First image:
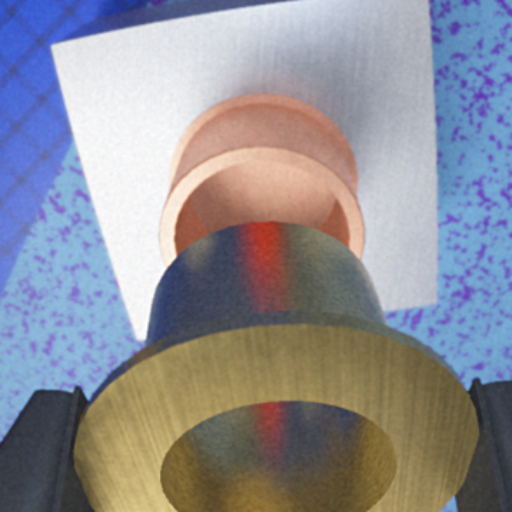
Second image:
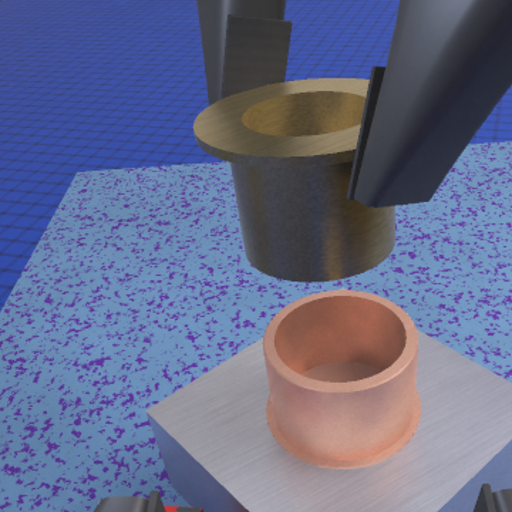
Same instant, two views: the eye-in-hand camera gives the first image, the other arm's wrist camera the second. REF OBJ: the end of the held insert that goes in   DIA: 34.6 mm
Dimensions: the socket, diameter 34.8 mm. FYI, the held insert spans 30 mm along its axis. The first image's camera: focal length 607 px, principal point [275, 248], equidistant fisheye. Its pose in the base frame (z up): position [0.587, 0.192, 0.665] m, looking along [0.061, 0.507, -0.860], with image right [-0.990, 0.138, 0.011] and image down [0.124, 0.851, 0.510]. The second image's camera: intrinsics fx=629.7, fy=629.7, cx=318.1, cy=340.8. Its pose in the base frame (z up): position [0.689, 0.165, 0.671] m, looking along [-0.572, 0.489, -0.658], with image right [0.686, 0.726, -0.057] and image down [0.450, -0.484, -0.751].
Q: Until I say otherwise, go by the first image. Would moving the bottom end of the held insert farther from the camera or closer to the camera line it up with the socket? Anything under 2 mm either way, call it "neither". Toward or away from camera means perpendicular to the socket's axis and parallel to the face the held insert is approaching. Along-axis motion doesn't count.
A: farther
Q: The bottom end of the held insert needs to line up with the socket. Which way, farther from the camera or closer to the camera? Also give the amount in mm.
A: 3.9 mm farther
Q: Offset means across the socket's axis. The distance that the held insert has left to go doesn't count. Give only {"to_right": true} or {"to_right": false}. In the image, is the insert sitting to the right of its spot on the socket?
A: {"to_right": true}
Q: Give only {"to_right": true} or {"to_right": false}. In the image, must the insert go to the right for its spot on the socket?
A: {"to_right": false}
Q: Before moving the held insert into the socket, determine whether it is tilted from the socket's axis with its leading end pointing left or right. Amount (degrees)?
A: 3 deg left
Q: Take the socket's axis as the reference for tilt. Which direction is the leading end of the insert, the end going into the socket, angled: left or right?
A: left
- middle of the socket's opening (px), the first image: [261, 243]
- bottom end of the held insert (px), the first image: [264, 321]
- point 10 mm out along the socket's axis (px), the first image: [261, 271]
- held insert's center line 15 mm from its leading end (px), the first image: [271, 392]
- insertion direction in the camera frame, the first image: [-0.01, -0.51, 0.86]
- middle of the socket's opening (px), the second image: [339, 335]
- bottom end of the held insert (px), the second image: [319, 241]
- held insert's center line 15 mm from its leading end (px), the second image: [314, 180]
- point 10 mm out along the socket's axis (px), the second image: [338, 305]
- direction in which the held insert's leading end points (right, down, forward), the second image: [0.08, 0.79, 0.61]
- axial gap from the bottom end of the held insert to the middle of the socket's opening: 30.2 mm
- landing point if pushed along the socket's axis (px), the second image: [326, 340]
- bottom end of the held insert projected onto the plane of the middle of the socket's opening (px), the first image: [265, 225]
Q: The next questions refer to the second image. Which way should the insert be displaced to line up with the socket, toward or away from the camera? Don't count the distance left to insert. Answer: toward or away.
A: away
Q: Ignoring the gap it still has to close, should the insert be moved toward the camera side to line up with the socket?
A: No
